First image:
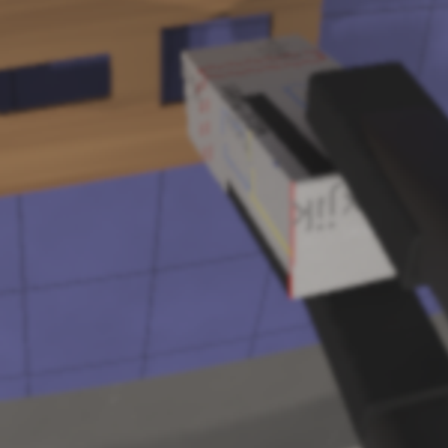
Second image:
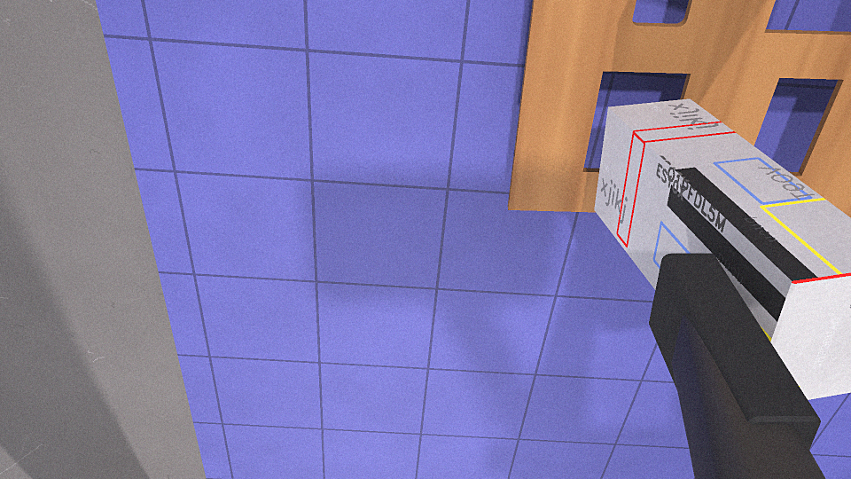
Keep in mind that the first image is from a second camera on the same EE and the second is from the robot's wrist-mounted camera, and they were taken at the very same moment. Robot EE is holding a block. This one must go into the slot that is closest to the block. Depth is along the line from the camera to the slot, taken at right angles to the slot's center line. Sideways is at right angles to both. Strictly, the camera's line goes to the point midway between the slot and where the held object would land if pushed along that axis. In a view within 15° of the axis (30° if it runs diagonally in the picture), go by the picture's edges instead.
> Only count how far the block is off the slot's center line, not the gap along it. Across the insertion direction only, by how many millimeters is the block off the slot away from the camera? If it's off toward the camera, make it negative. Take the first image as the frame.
+2.0 mm
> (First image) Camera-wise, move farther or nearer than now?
Nearer
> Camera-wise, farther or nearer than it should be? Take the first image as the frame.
Farther
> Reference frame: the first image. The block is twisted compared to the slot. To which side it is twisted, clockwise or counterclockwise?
Counterclockwise
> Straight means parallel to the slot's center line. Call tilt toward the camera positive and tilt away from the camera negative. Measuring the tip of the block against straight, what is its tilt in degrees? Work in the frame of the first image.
-12°
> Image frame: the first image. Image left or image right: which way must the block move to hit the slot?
Image left
